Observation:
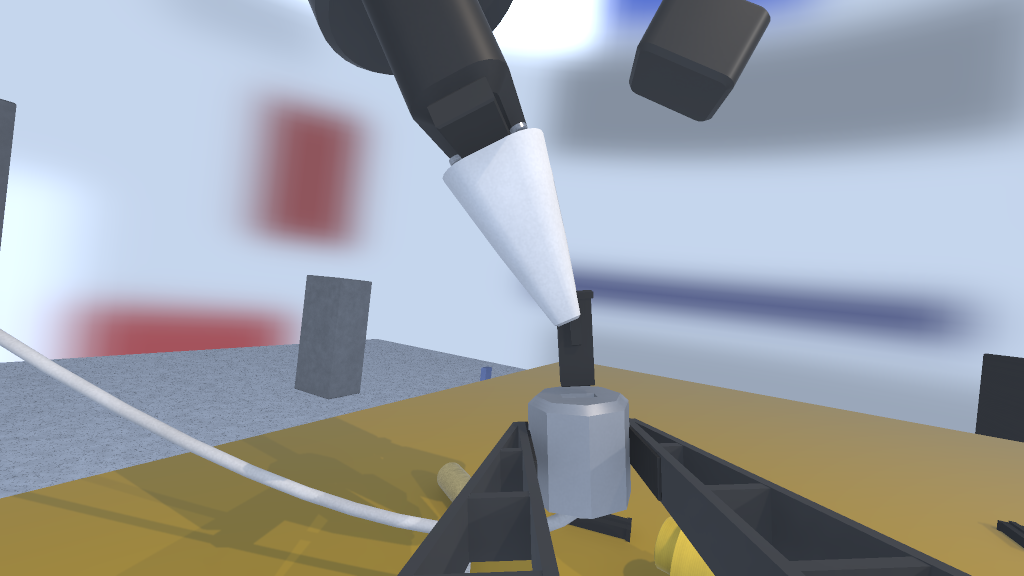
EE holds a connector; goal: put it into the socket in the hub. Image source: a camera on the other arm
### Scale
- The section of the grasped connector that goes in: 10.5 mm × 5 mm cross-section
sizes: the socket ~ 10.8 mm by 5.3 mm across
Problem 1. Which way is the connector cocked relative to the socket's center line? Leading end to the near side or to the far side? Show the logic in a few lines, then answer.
Leading end at (577, 384)
10 mm back along its center line: (575, 353)
If it were straight, that would be at (576, 352)
The difference has a component of 0.5 px to the near side
At about 0.46 px/mm, that's 0.5 / 0.46 = 1.1 mm
Its back end leans asin(1.1 / 10) = 6° that way, so its leading end points to the far side
So: Far side
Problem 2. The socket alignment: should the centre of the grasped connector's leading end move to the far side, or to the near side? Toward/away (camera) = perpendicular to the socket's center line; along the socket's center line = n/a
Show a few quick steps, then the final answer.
Leading end at (577, 384), socket at (578, 395)
Gap along the axis ≈ 3.0 mm
Pushed straight in, it lands at (577, 393)
Its miss has a component of 2.2 px to the far side
Scale that way ≈ 0.76 px/mm
Offset = 2.2 / 0.76 = 2.9 mm
So: Near side
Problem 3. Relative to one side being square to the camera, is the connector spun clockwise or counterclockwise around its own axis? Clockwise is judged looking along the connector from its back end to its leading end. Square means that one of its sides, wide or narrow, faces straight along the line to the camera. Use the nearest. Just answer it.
Counterclockwise
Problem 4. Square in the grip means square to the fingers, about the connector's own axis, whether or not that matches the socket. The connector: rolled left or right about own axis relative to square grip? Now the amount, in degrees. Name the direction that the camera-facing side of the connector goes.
Right, 7°
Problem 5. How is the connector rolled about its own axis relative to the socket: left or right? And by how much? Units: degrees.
Left, 4°
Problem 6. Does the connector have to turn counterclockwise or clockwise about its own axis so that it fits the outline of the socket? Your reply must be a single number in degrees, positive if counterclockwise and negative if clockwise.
+4
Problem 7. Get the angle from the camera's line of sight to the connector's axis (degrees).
71°
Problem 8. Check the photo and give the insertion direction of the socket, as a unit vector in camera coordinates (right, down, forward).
[0.03, 1.00, 0.00]
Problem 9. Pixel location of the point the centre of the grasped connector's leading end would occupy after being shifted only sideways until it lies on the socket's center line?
(578, 386)
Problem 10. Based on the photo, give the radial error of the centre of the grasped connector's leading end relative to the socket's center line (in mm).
2.9 mm
